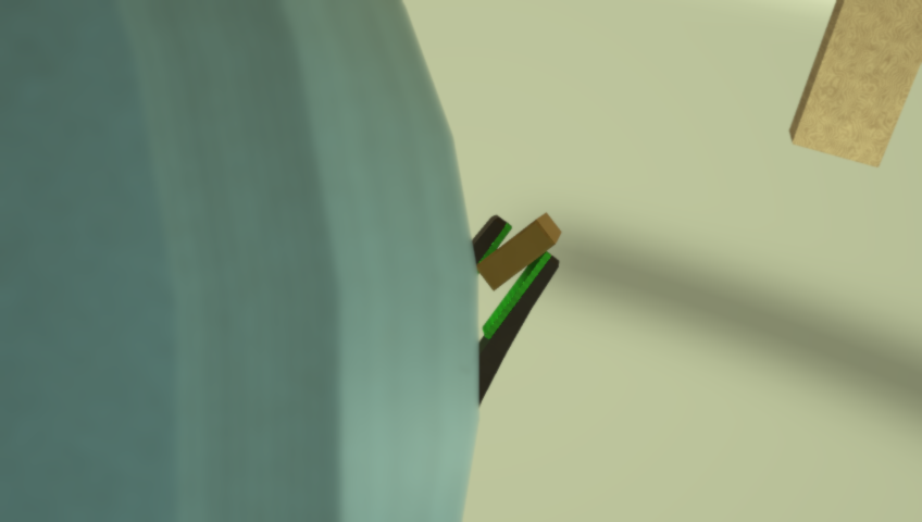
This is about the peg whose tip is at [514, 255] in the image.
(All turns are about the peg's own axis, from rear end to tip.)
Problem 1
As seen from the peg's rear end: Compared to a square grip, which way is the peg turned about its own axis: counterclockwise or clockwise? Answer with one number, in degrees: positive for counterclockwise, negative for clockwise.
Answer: 15

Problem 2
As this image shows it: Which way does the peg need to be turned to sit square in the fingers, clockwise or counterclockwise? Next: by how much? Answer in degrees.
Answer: Counterclockwise, 15 deg

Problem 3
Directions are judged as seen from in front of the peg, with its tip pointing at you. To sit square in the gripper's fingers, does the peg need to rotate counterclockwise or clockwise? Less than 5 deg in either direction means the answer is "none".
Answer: Counterclockwise

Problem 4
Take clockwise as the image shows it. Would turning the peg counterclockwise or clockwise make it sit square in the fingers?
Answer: Counterclockwise

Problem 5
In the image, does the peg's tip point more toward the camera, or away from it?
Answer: Toward
